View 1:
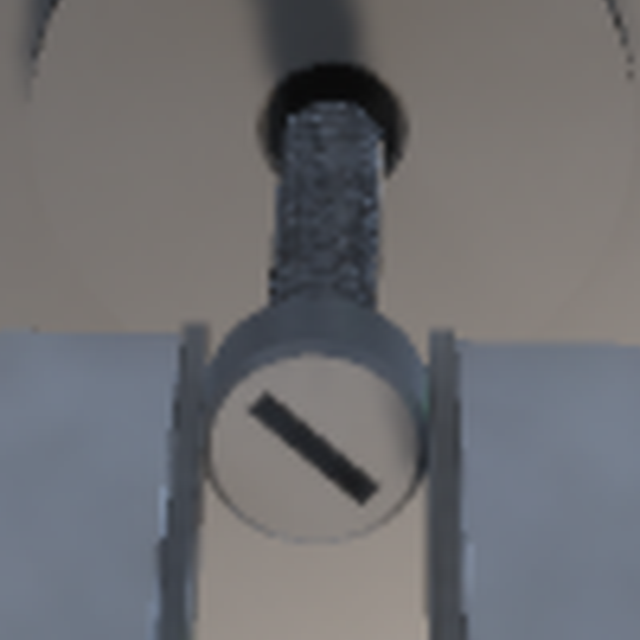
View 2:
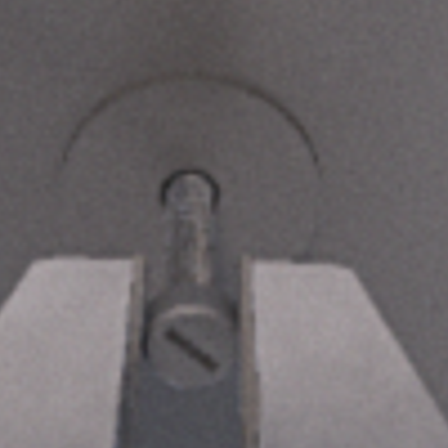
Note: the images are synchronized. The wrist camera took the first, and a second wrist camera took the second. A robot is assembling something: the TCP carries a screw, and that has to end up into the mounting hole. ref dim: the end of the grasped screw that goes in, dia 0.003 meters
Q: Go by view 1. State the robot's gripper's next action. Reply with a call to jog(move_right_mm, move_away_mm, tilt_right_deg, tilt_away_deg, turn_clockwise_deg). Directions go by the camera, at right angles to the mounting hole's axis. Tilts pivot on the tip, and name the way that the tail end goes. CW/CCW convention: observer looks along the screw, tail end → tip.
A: jog(0.0, -0.5, 1, -1, 0)
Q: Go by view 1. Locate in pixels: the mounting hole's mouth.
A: x=332, y=129
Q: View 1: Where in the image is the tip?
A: x=332, y=147
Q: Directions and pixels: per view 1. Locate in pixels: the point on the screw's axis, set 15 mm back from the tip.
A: x=318, y=388
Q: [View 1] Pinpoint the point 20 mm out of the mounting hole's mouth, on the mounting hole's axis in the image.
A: x=327, y=448
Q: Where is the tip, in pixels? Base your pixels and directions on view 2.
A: x=190, y=192
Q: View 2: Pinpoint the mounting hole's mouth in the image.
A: x=190, y=197
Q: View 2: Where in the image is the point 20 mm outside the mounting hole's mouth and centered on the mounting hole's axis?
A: x=185, y=378
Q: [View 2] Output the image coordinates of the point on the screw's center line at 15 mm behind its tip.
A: x=191, y=319
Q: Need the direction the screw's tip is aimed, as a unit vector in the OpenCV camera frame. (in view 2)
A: [-0.02, -0.48, 0.88]
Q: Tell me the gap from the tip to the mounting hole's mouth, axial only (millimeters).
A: 0.2 mm
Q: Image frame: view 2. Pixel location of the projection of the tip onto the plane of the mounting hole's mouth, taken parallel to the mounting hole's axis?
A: x=190, y=191
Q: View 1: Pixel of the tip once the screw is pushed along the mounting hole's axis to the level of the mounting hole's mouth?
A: x=332, y=144
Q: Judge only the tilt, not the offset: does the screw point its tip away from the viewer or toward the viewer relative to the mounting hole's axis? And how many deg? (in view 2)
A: Away, 1°
